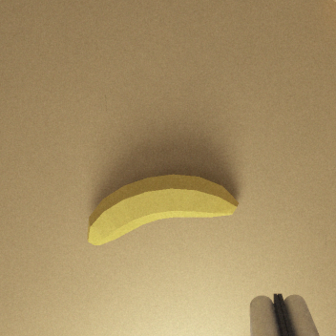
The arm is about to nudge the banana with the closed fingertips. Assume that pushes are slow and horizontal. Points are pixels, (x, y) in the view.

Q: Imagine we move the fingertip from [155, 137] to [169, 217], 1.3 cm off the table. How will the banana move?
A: It slides, and turns clockwise by about 30° (seen from above).
